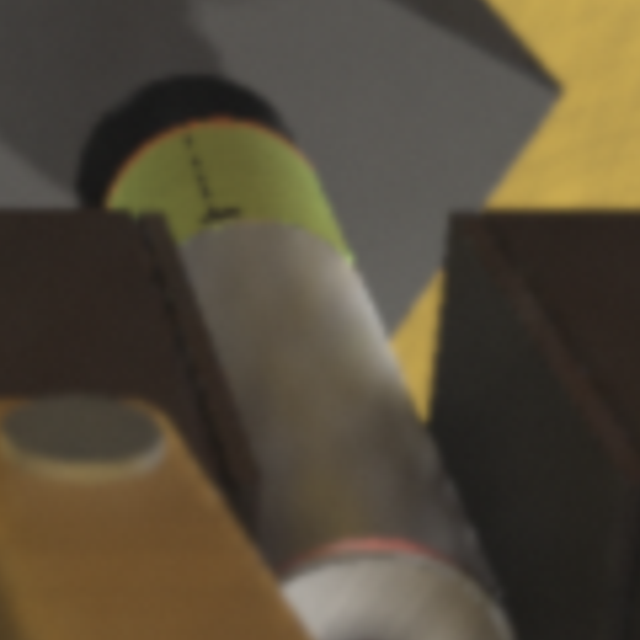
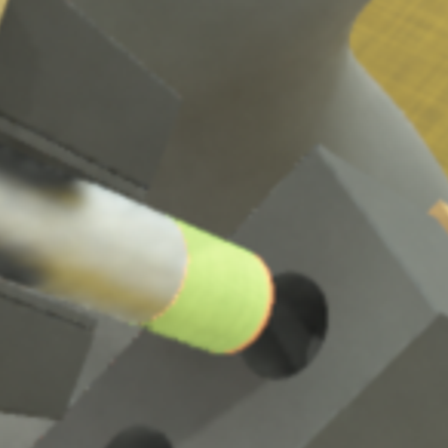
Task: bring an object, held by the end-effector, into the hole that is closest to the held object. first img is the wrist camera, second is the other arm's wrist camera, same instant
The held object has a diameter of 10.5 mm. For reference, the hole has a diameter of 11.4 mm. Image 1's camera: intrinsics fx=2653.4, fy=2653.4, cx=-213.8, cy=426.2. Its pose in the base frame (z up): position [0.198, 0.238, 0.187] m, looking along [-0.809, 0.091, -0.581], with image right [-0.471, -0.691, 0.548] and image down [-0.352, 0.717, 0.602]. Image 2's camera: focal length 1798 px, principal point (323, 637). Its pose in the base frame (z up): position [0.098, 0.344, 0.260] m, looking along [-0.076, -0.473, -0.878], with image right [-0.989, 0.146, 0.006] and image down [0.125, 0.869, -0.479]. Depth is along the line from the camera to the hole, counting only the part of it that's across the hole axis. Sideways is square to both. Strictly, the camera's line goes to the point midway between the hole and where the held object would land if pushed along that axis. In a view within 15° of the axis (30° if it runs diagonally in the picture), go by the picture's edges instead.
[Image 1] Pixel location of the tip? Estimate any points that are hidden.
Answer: (213, 222)

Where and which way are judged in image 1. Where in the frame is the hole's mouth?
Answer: (187, 181)

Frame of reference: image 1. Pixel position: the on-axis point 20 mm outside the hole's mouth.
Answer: (249, 334)

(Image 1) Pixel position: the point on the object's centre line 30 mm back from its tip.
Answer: (302, 499)

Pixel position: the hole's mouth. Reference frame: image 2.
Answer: (282, 326)

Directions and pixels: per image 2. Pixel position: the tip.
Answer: (231, 302)

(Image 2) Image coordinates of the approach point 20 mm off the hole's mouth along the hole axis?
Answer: (163, 272)

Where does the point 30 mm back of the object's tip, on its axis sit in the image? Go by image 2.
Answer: (23, 221)

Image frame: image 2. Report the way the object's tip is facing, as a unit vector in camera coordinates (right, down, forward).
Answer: [0.56, 0.08, 0.83]

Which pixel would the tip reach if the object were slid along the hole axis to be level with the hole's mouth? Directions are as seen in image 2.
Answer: (276, 323)

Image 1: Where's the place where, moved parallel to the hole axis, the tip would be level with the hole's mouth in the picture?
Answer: (189, 166)

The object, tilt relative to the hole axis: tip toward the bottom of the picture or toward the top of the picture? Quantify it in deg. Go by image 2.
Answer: up, 2°

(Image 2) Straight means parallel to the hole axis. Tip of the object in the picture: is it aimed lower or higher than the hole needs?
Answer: higher

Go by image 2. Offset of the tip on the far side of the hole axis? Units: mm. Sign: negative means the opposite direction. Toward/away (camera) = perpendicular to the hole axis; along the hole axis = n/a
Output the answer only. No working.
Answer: 0.8

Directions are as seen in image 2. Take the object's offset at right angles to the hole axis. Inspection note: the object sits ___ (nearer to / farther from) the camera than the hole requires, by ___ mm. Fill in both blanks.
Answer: Farther from, 0.8 mm

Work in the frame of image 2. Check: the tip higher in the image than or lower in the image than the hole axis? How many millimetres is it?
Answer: 0.0 mm

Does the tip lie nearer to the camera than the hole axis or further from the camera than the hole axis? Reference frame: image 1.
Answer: nearer

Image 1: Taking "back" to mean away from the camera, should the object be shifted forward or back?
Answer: back
